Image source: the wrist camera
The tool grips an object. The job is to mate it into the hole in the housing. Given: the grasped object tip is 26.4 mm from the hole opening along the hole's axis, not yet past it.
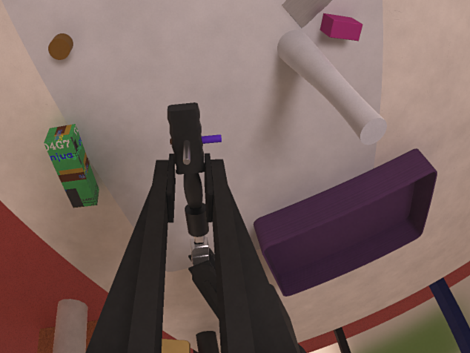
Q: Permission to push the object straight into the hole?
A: Not yet. Swing the object's rear end 3° right, pivoting on its leading end. Roll it 7° counterclockwise, as seen from its rear end. Move the object 20.9 mm away from the camera. Then slide it straight in.
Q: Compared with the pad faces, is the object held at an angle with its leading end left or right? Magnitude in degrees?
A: right, 6°
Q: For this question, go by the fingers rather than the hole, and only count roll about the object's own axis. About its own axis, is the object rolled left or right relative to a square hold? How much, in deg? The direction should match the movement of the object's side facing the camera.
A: Hard to tell from this view: probably between 10° left and 26° right. A closer look or another angle would help.
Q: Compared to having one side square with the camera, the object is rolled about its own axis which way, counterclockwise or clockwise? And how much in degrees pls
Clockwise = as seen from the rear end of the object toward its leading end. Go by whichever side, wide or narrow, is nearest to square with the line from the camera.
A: Unclear from this view: somewhere between 22° clockwise and 14° counterclockwise. I'd look again from closer, or from another side.
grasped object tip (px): [199, 240]
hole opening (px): [199, 242]
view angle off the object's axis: 41°
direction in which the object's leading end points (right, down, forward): [0.11, 0.83, 0.54]
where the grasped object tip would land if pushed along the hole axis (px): [201, 277]
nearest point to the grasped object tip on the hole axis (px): [196, 203]
